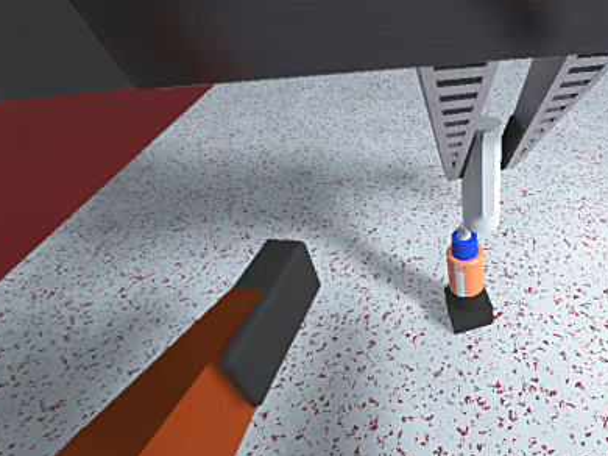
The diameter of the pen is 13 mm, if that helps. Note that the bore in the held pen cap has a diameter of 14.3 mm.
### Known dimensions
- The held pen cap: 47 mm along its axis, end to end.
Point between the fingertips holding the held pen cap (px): (478, 166)
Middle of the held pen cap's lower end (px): (480, 222)
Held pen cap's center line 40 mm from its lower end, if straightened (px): (477, 140)
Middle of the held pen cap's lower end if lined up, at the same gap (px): (463, 220)
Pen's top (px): (463, 224)
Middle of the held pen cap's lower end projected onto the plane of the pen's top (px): (480, 226)
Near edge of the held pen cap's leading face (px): (481, 233)

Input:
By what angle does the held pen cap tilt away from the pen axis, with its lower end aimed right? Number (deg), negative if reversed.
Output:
-2
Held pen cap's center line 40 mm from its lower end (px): (480, 138)

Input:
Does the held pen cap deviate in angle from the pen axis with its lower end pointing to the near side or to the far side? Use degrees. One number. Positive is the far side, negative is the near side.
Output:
-3

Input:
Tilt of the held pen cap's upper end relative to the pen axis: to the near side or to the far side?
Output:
Far side
